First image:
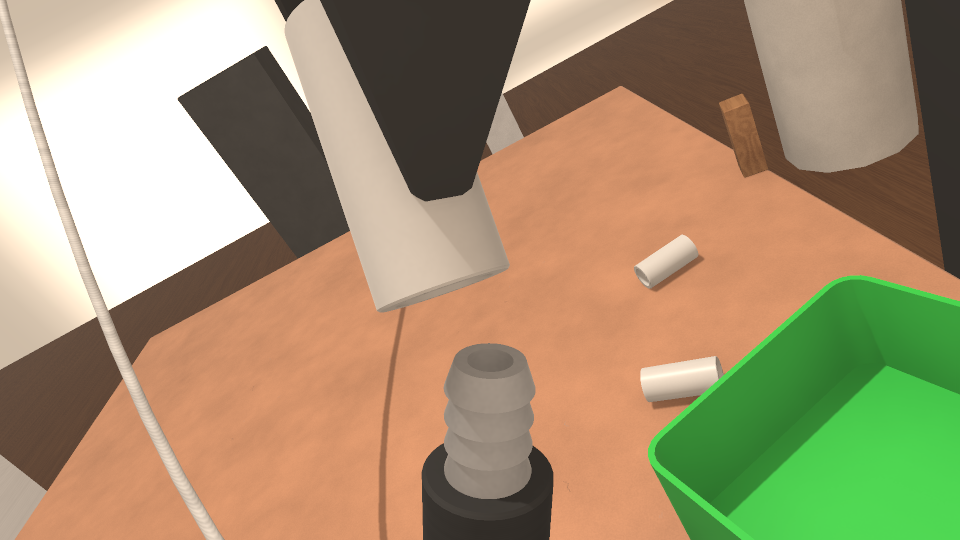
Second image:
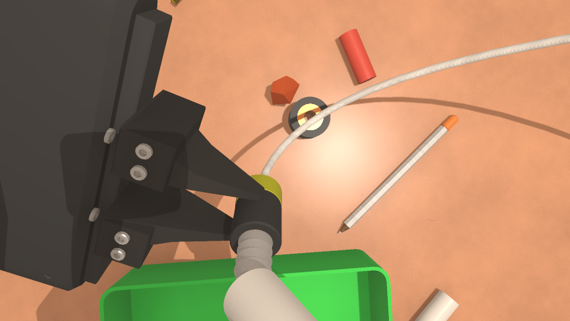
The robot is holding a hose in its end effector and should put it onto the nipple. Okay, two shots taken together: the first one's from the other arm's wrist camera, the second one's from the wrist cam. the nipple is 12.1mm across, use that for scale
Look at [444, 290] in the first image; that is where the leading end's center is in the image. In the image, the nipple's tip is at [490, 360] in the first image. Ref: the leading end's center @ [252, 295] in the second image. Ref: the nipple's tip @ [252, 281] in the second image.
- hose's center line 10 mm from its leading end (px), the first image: [418, 213]
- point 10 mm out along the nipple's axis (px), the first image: [492, 288]
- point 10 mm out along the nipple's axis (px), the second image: [249, 308]
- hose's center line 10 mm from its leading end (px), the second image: [269, 318]
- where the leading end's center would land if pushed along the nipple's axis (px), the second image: [254, 267]
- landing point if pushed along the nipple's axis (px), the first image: [445, 365]
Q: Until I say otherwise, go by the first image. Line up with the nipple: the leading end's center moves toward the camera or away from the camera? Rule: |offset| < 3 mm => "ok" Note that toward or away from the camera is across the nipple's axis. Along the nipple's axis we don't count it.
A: ok
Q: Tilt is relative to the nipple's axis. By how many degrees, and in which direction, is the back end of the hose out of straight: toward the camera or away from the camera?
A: 25°, away from the camera
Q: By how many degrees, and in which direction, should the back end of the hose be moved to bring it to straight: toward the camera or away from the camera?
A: 25°, toward the camera
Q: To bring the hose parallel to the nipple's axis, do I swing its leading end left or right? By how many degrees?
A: left, 20°
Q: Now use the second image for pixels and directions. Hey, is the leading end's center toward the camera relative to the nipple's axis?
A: yes
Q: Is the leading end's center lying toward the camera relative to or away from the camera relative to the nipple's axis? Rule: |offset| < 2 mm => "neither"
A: toward
